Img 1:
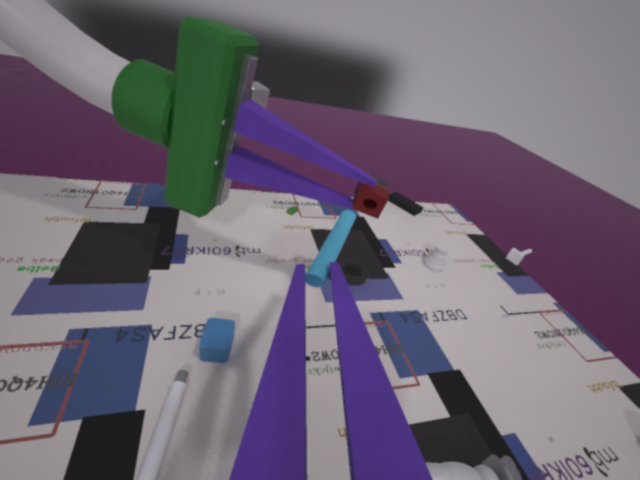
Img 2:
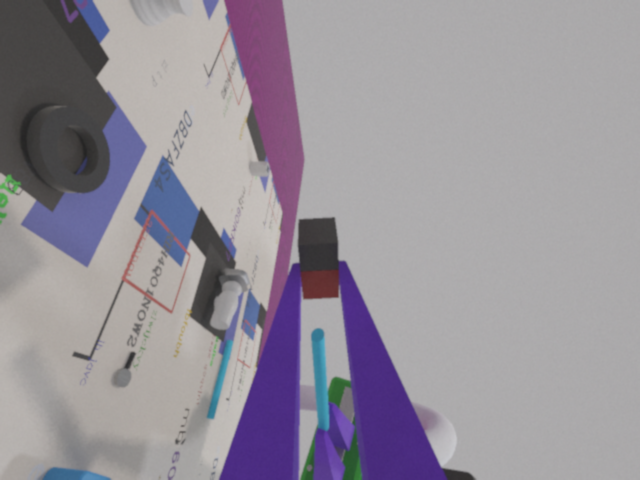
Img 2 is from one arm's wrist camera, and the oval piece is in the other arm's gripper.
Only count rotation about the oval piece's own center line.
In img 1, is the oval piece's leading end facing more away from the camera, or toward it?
Away

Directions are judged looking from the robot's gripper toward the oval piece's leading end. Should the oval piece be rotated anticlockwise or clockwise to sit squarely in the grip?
Anticlockwise
